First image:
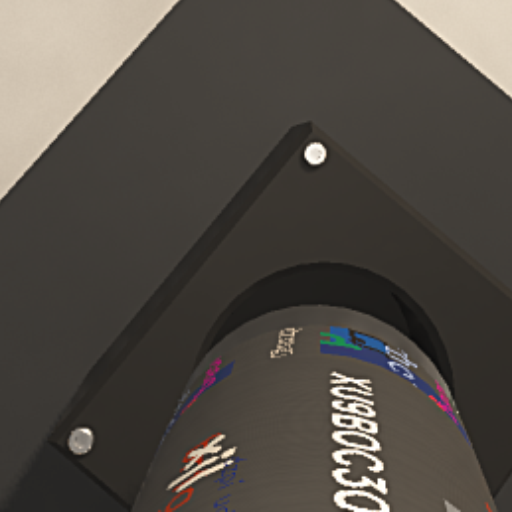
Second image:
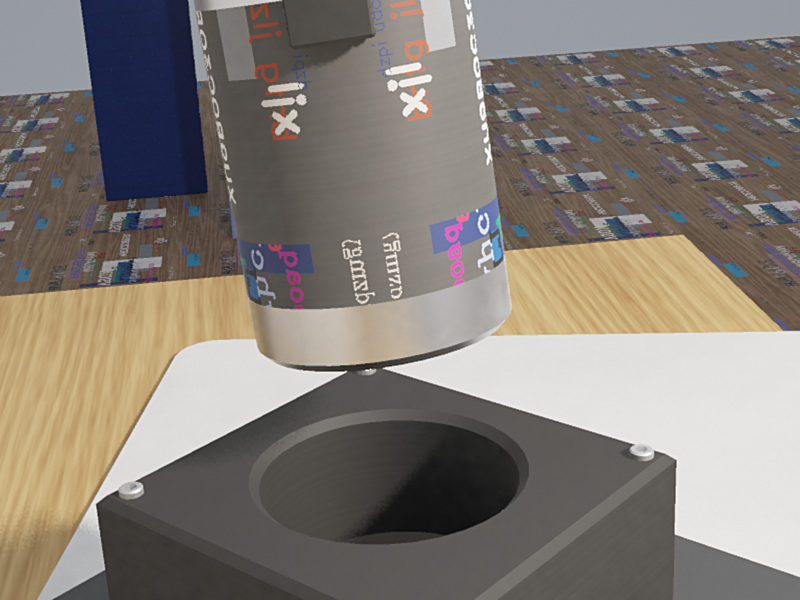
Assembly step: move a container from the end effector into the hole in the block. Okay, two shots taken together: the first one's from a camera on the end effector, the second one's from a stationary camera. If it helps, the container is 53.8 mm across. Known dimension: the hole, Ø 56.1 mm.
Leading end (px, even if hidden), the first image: (316, 448)
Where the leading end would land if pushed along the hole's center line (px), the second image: (392, 459)
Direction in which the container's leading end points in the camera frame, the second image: [0.15, 0.96, 0.24]
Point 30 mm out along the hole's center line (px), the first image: (343, 453)
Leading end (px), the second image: (385, 333)
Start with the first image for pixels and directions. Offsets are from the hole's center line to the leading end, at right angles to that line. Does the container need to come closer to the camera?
No.
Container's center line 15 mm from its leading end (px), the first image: (315, 493)
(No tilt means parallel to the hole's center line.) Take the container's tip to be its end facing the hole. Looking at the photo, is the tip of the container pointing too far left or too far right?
It's pointing too far right.
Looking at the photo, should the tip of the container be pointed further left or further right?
It should be pointed further left.
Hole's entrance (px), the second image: (388, 470)
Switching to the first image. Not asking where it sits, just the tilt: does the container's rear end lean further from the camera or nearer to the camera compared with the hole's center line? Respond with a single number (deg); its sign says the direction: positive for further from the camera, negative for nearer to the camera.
3
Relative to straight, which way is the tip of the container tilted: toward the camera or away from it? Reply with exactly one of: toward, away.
toward
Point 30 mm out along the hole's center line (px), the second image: (381, 341)
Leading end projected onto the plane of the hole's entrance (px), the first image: (301, 397)
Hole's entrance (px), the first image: (323, 400)
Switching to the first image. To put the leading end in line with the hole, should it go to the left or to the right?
Right
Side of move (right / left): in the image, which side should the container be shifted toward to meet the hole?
Right
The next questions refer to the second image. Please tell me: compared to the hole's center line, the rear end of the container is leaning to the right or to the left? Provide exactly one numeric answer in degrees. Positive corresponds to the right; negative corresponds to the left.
-6
